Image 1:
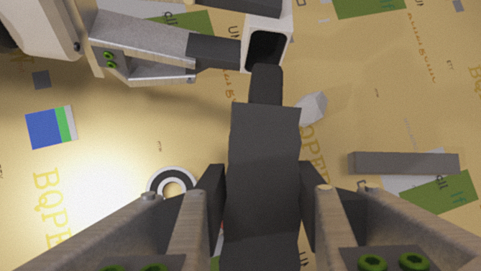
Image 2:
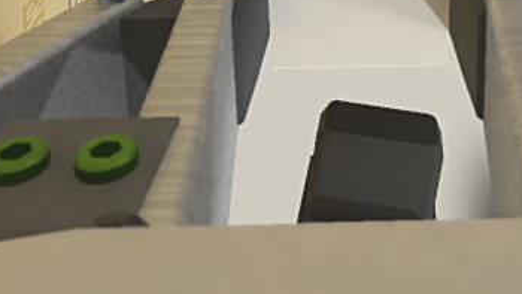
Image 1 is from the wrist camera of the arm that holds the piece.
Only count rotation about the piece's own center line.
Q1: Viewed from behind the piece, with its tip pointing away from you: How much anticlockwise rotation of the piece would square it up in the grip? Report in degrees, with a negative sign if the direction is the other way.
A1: 6.3
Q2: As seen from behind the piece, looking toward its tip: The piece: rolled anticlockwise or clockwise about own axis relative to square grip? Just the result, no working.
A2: clockwise
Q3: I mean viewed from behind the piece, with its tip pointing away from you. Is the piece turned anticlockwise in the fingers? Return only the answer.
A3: no
